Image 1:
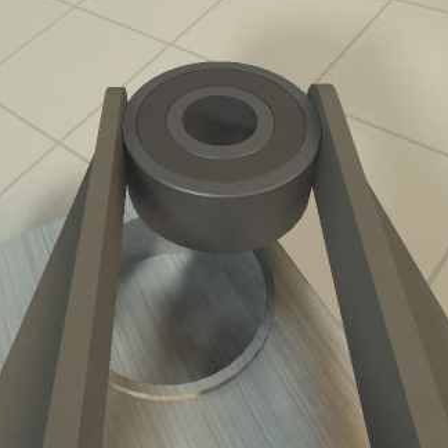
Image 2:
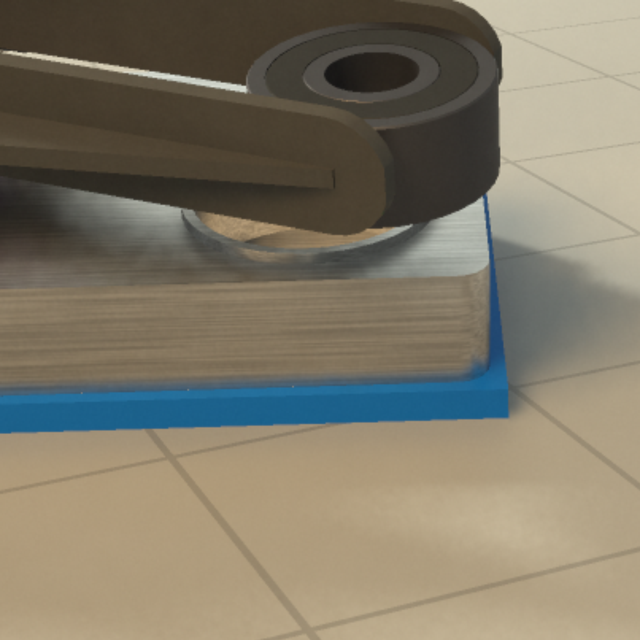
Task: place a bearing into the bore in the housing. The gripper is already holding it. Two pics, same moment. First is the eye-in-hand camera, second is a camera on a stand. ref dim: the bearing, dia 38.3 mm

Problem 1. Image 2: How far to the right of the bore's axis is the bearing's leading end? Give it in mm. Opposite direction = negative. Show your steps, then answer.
Leading end at [377, 168], bore at [309, 193]
Gap along the axis ≈ 12.7 mm
Pushed straight in, it lands at [380, 240]
Its miss has a component of 68.9 px to the right
Scale that way ≈ 6.12 px/mm
Offset = 68.9 / 6.12 = 11.3 mm
Final answer: 11.3
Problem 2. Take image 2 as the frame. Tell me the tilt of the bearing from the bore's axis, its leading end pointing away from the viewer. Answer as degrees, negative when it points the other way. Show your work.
Leading end at [377, 168]
10 mm back along its center line: [374, 110]
If it were straight, that would be at [375, 109]
The difference has a component of 0.9 px toward the viewer
At about 2.65 px/mm, that's 0.9 / 2.65 = 0.3 mm
Its back end leans asin(0.3 / 10) = 2° that way, so its leading end points away from the viewer
Final answer: 2
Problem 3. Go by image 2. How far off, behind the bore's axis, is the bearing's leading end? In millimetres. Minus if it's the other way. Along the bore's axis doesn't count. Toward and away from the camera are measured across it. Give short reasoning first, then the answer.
Image 2: leading end at [377, 168], bore at [309, 193]
Image 1: leading end at [217, 177], bore at [168, 287]
Let g be the gap along the axis, d the offset away from image 2's camera, and s the offset to the right in image 2
s ≈ 11.3 mm
In image 2 it looks 3.3 mm out along the axis: 0.9 g + 0.44 d - 0.01 s = 3.3
In image 1 it looks 13.4 mm across the axis (right is positive): -0.94 d - 0.33 s = 13.4
Solving: g = 12.7 mm, d = -18.2 mm
Final answer: -18.2
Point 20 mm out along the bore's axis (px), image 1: [160, 227]
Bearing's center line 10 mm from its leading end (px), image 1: [218, 143]
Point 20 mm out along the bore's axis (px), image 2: [302, 82]
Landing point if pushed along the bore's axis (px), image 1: [218, 214]
